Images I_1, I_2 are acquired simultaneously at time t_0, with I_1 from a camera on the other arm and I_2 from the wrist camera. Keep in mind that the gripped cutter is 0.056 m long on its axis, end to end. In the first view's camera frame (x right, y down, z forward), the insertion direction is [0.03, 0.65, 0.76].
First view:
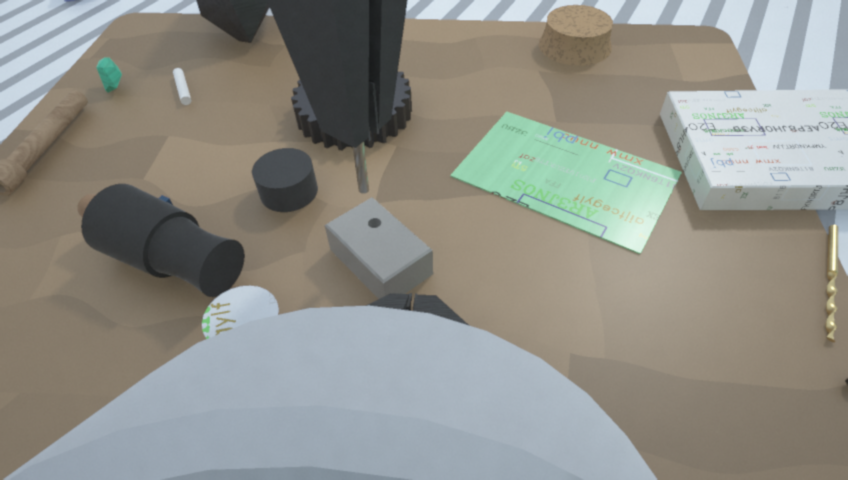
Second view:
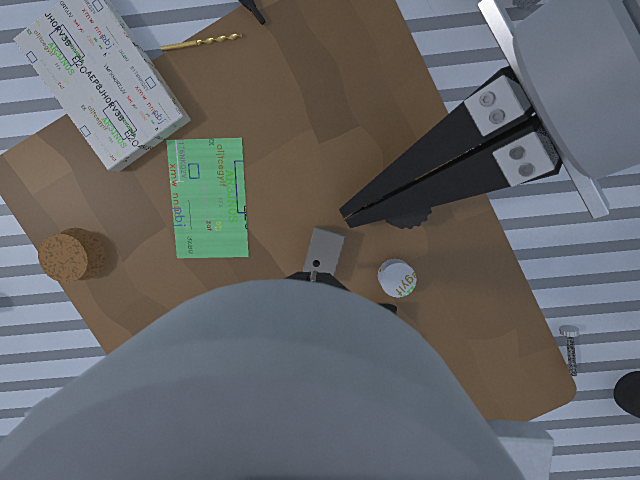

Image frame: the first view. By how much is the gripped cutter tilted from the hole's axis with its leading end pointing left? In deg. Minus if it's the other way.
1

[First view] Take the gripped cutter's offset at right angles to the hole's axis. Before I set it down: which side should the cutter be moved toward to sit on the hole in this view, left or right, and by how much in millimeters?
Right, 2 millimeters

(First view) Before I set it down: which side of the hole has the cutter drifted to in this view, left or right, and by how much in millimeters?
Left, 2 millimeters

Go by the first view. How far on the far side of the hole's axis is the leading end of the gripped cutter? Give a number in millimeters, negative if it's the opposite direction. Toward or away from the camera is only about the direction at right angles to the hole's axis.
2
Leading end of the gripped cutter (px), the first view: (363, 190)
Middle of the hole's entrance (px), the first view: (374, 222)
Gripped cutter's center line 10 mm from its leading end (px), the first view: (361, 170)
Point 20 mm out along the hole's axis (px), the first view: (369, 184)
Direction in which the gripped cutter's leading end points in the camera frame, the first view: [0.01, 0.65, 0.76]
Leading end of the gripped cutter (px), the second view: (315, 273)
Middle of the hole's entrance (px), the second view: (316, 263)
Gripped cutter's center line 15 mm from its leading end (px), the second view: (314, 278)
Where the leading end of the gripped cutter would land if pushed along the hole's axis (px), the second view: (315, 268)
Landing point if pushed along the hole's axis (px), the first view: (368, 219)

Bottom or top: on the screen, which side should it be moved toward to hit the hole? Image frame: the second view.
top

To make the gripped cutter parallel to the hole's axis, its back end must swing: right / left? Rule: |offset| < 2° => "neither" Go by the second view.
neither
